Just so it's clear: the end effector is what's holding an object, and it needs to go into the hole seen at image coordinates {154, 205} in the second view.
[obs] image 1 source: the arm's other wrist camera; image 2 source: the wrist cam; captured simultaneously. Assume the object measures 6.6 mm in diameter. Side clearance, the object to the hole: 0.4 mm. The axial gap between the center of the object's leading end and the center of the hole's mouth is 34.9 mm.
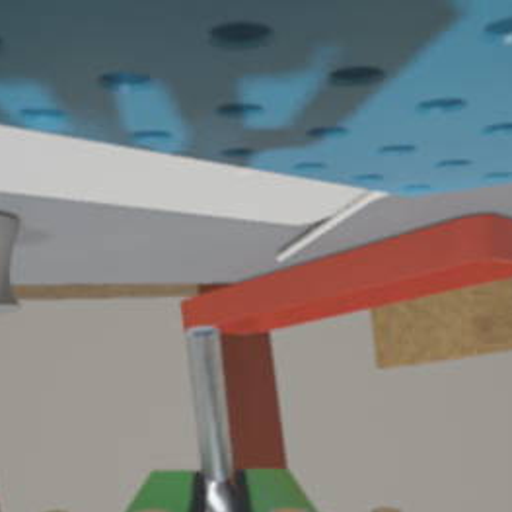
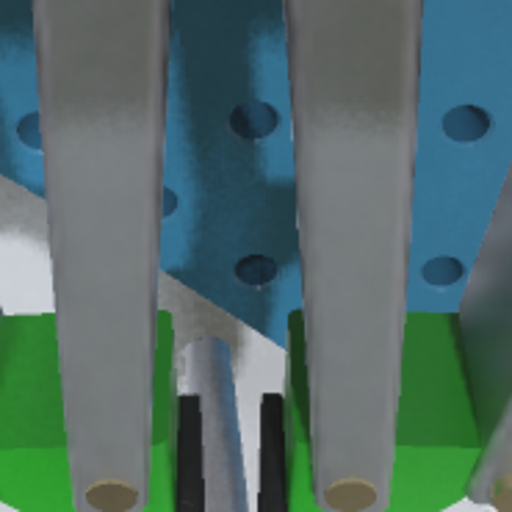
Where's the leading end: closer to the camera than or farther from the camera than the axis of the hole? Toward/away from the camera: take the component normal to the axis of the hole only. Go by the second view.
Closer

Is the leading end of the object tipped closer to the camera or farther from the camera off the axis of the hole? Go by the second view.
Closer

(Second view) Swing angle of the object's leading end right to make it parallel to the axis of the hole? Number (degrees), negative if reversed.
6

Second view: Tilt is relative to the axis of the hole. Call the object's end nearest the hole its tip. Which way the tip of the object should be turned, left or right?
It should be turned to the right.
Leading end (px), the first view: (201, 328)
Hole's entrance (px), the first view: (152, 136)
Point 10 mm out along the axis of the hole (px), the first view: (153, 193)
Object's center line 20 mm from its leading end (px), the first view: (212, 427)
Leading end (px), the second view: (206, 347)
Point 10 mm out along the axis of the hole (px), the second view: (152, 245)
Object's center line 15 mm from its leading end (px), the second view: (216, 439)
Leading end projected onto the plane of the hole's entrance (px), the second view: (208, 191)
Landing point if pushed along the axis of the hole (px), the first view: (198, 132)

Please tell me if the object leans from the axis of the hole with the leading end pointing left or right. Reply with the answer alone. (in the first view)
Left

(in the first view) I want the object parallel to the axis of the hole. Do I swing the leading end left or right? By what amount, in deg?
6 deg right
